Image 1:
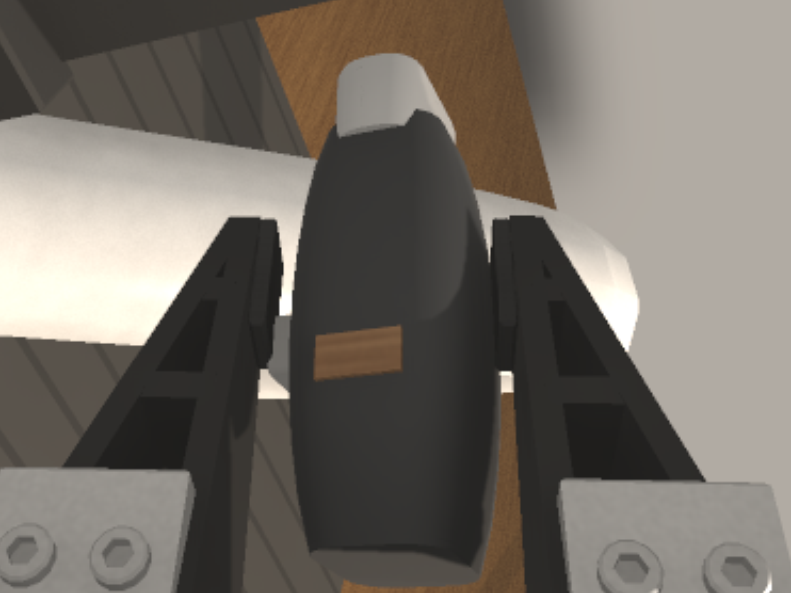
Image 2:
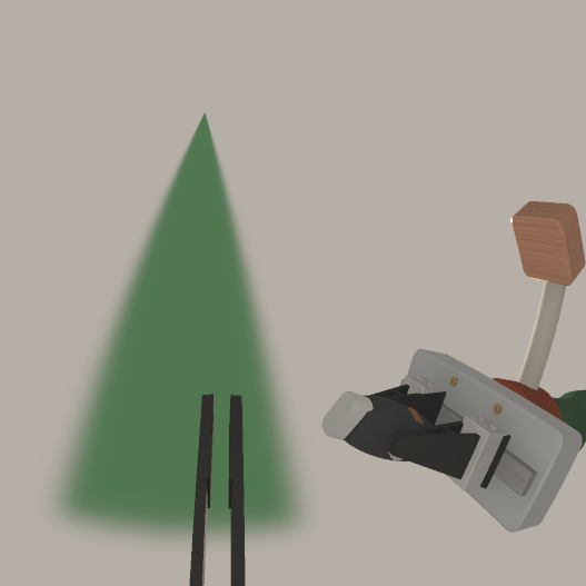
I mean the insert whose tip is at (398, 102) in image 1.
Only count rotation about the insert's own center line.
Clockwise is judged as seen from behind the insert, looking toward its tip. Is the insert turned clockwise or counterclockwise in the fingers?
counterclockwise

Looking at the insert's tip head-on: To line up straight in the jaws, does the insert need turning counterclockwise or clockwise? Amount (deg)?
17 degrees counterclockwise

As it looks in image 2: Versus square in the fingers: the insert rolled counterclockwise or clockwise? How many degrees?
17 degrees clockwise

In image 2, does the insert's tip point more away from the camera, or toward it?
toward

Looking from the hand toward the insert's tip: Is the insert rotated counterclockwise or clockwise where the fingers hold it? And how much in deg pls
17 degrees counterclockwise
